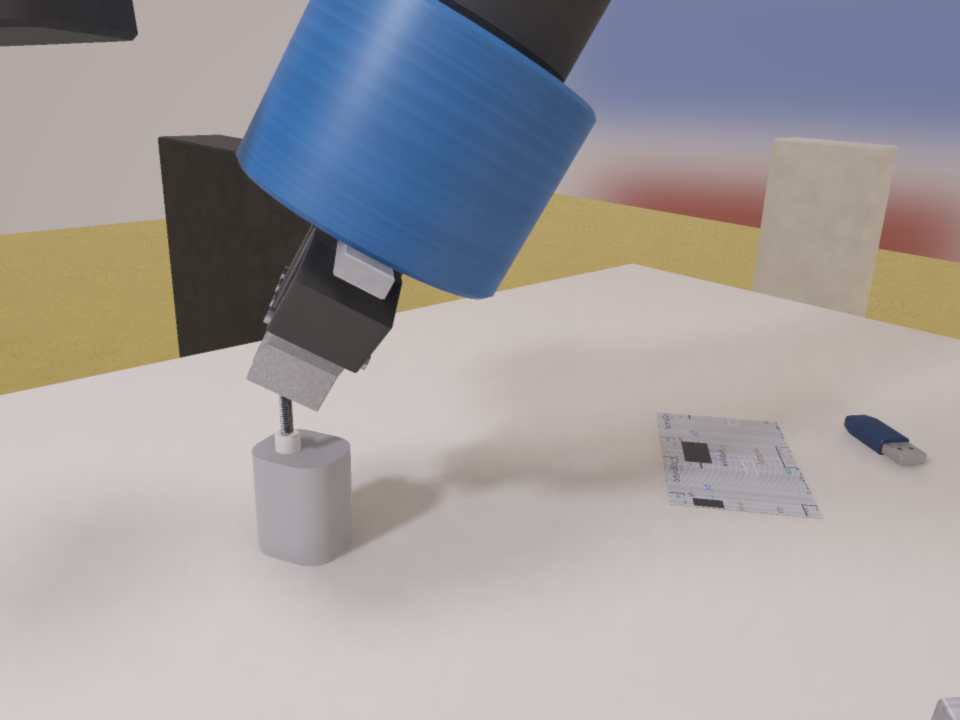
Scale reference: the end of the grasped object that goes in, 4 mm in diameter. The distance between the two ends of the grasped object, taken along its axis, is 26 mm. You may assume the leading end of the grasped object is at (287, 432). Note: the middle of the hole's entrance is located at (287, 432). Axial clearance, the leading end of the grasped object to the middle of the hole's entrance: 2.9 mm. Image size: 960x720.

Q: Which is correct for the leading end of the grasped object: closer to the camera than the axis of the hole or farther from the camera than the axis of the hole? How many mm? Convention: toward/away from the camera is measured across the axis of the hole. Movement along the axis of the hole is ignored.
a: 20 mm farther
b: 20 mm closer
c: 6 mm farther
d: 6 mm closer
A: d
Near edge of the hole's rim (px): (287, 435)
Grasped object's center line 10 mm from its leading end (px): (285, 402)
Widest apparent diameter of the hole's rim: 14 px
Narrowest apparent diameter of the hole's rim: 6 px
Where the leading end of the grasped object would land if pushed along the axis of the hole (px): (287, 440)
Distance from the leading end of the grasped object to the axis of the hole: 6 mm
